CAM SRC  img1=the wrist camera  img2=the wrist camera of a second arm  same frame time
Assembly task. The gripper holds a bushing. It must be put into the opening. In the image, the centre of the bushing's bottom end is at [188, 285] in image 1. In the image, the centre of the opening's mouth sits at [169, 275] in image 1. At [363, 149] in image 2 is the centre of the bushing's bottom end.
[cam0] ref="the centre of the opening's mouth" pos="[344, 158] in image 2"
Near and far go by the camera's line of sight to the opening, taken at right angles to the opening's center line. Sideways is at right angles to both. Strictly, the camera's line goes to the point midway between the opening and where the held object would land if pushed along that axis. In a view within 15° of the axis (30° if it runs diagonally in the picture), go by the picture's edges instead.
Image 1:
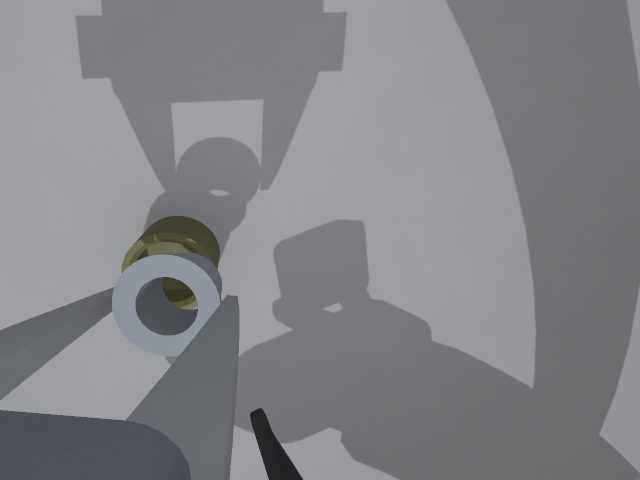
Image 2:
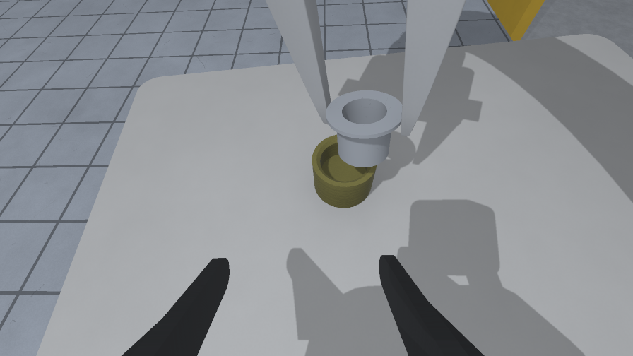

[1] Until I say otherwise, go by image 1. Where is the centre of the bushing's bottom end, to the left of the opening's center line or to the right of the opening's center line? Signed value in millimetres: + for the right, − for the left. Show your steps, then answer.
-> Leading end at [188, 285], opening at [169, 275]
Gap along the axis ≈ 12.5 mm
Pushed straight in, it lands at [193, 272]
Its miss has a component of 20.9 px to the right
Scale that way ≈ 2.4 px/mm
Offset = 20.9 / 2.4 = 8.7 mm
=> +8.7
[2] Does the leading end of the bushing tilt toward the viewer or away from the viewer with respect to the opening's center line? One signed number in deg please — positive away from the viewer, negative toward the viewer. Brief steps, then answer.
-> Leading end at [188, 285]
20 mm back along its center line: [171, 301]
If it were straight, that would be at [179, 309]
The difference has a component of 3.8 px toward the viewer
At about 2.54 px/mm, that's 3.8 / 2.54 = 1.5 mm
Its back end leans asin(1.5 / 20) = 4° that way, so its leading end points away from the viewer
=> +4
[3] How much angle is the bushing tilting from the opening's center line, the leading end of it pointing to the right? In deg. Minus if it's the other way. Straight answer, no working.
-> +10
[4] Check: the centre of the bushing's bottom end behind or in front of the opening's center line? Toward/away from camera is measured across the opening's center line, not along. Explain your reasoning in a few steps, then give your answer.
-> Image 1: leading end at [188, 285], opening at [169, 275]
Image 2: leading end at [363, 149], opening at [344, 158]
Let g be the gap along the axis, d the offset away from image 1's camera, and s the offset to the right in image 1
s ≈ 8.7 mm
In image 1 it looks 0.7 mm out along the axis: 0.44 g + 0.89 d - 0.05 s = 0.7
In image 2 it looks 5.7 mm out along the axis: 0.59 g - 0.61 d - 0.53 s = 5.7
Solving: g = 12.4 mm, d = -4.9 mm
=> In front
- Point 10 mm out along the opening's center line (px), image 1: [164, 285]
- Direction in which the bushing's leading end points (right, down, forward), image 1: [-0.04, -0.18, 0.98]
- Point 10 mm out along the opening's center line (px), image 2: [345, 148]
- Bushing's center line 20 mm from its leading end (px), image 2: [363, 119]
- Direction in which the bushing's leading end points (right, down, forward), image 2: [0.11, 0.67, 0.74]
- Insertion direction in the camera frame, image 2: [0.05, 0.53, 0.85]
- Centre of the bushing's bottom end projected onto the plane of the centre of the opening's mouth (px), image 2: [360, 162]
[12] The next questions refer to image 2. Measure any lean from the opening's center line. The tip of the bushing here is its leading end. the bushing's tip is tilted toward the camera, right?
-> yes
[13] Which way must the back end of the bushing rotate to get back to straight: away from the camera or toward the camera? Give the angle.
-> Toward the camera, 10°
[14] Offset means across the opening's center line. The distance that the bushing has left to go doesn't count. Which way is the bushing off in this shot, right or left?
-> It's off to the right.
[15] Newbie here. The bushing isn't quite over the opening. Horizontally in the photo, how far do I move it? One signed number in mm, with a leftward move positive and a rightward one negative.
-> +9.9 mm
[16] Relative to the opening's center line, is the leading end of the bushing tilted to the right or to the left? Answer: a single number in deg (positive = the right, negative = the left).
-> +5
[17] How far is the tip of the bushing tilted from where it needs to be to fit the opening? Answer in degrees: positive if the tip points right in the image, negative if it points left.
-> +5°
